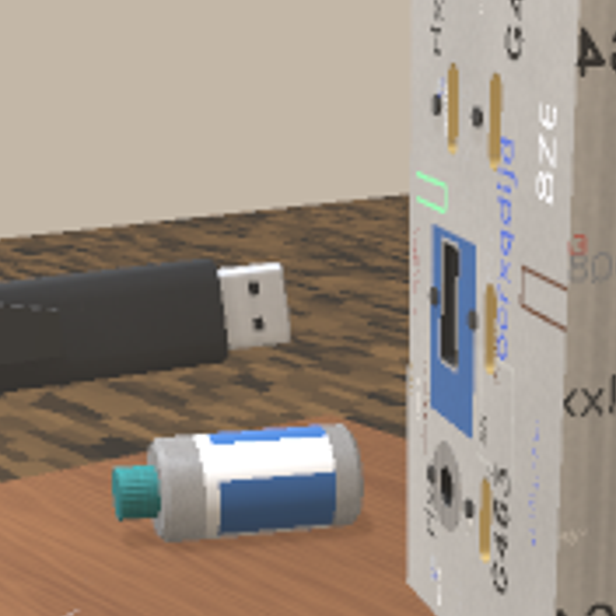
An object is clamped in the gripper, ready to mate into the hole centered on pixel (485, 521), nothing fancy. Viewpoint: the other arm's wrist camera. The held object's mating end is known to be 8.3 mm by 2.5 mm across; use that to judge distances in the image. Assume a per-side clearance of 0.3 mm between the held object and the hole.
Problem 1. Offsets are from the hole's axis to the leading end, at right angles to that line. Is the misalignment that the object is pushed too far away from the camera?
Yes
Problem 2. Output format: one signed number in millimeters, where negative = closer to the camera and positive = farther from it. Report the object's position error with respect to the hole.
15
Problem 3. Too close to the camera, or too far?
Too far.
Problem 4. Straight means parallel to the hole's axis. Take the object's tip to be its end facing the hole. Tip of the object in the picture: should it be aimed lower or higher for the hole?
lower
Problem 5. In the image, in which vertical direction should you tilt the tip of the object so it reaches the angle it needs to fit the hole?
Down
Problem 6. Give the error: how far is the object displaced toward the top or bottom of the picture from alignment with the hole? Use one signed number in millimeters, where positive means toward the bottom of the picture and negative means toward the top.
-24 mm
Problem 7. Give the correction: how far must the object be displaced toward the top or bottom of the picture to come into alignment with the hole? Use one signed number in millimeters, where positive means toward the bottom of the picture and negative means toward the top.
+24 mm
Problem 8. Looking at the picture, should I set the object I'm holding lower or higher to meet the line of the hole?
lower
